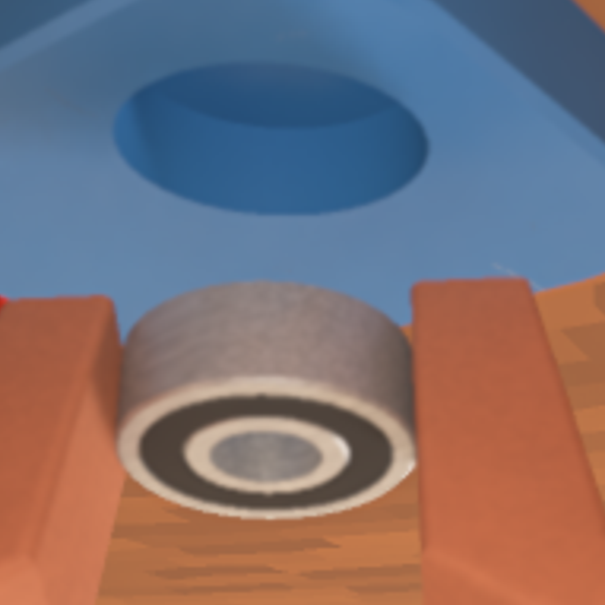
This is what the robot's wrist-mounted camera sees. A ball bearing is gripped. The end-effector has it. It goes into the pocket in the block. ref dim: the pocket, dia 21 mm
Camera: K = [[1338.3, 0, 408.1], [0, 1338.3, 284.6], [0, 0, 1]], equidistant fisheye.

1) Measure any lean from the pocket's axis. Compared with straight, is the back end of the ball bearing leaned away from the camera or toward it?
Toward the camera

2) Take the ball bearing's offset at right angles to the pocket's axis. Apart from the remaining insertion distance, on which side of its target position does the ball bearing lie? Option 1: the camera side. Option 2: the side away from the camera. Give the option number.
2

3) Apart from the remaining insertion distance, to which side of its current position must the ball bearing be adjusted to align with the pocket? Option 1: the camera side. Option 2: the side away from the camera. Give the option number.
1

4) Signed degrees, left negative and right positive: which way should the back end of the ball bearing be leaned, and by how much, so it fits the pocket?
-2°

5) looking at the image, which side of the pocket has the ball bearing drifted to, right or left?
right

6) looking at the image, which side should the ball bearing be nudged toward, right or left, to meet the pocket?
left
